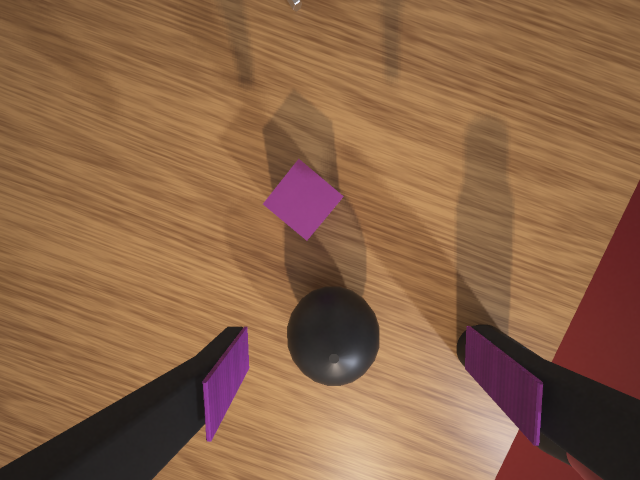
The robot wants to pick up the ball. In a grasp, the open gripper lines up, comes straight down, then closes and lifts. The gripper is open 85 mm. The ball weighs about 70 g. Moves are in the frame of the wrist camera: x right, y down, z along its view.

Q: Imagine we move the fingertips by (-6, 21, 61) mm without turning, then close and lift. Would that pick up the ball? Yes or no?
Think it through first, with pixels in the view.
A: Open fingertips: (266, 339) and (399, 339)
Their height above the table: 36 mm
Way in: clear.
The fingers overlap it by 24 mm from their tips.
Width at the pads: 57 mm
Once gripped, the pads press on it about 10° from head-on.
Weight: about 70 g
Center of mass: (332, 332), 1 mm horizontally from the middle of where it's gripped
The pads can hold that.
Answer: Yes
